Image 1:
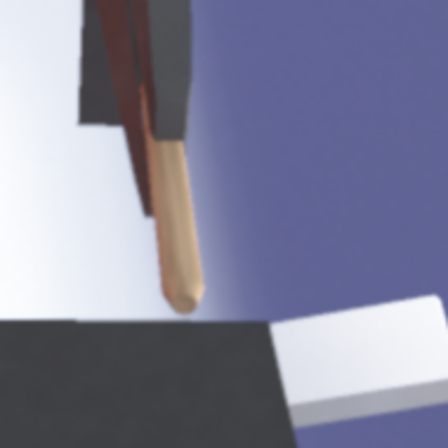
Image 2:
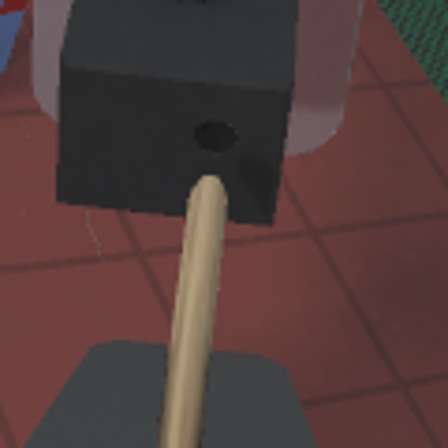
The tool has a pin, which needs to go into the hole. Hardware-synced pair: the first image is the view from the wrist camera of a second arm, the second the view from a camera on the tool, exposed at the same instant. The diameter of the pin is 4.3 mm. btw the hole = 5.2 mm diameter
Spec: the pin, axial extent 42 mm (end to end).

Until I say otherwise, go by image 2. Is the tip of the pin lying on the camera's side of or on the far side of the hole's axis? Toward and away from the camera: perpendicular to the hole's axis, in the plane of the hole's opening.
camera's side
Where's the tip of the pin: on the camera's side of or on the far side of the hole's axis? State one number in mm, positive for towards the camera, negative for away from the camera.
+4
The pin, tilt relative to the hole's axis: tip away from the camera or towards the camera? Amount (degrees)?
1.0° away
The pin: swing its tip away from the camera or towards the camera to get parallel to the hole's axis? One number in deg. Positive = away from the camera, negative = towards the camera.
-1.0
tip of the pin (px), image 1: x=184, y=304
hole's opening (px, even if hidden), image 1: x=157, y=388
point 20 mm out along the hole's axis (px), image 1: x=142, y=254
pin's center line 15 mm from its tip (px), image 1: x=173, y=216
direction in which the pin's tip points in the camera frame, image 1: [0.01, 0.40, -0.92]
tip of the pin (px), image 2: x=210, y=183
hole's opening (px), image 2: x=215, y=137
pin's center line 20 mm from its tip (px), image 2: x=194, y=311
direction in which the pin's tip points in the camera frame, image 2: [0.07, -0.56, 0.82]
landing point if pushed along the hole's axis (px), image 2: x=217, y=115
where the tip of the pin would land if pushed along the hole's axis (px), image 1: x=196, y=389
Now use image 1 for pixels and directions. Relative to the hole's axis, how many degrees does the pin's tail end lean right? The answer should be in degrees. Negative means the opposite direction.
+0.9
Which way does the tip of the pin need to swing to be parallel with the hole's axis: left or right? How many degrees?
0.9° right
